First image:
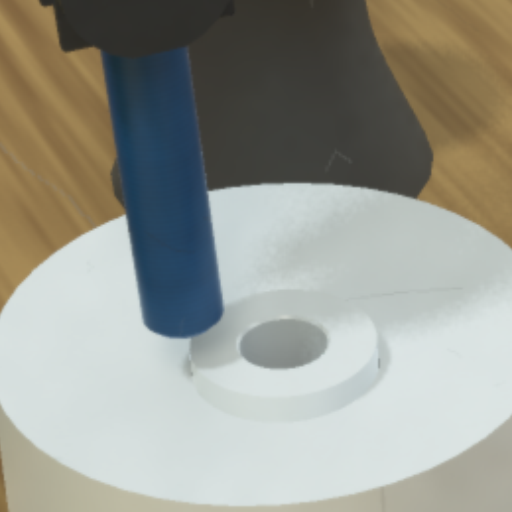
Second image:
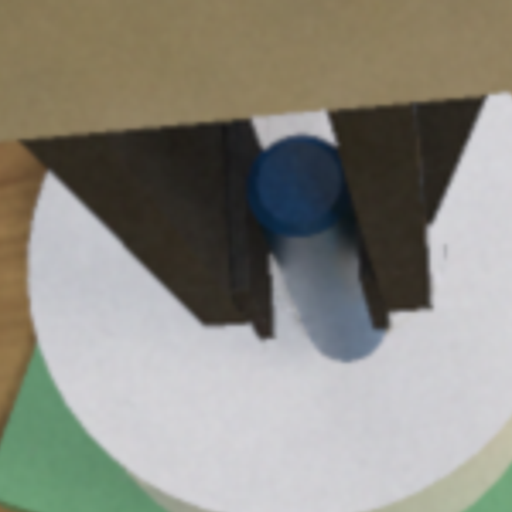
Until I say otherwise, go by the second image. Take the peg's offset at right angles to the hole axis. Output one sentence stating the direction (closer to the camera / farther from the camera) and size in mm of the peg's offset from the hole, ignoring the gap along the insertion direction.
The peg is 9 mm closer to the camera.
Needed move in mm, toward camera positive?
-9 mm
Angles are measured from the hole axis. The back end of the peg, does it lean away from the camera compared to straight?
No
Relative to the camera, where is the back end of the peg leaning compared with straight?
Toward the camera
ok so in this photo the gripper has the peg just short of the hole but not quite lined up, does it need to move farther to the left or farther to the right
farther to the right
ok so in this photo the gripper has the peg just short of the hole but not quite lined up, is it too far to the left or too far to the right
too far to the left
